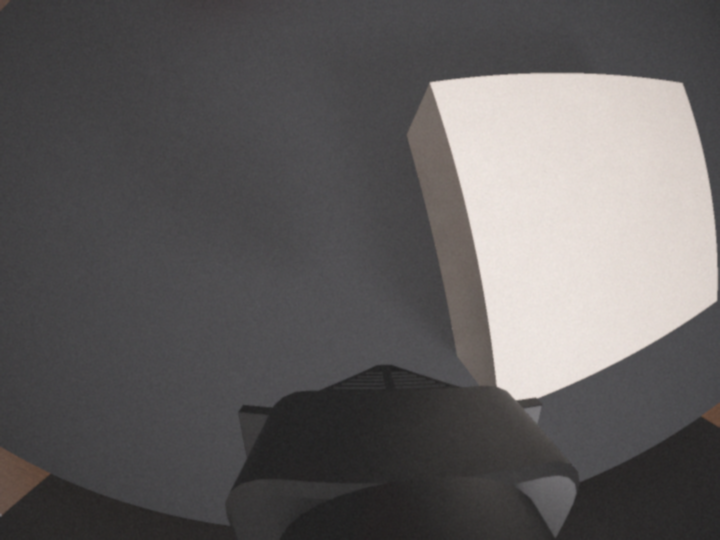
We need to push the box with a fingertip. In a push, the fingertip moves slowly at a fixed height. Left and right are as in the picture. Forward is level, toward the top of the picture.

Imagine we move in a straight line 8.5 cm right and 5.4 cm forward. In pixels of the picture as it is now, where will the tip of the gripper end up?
(552, 259)

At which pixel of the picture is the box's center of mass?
(590, 216)

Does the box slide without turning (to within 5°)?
Yes
